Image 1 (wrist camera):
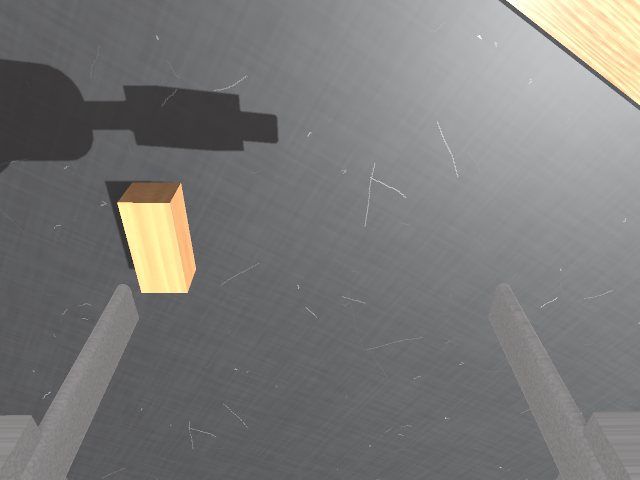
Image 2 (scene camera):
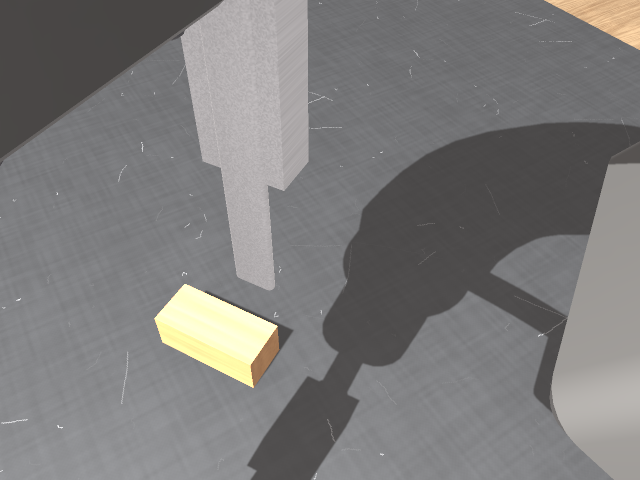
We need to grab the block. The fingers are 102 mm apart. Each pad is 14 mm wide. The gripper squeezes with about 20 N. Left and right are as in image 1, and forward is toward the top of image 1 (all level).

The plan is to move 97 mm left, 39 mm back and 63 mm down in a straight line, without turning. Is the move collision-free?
Yes
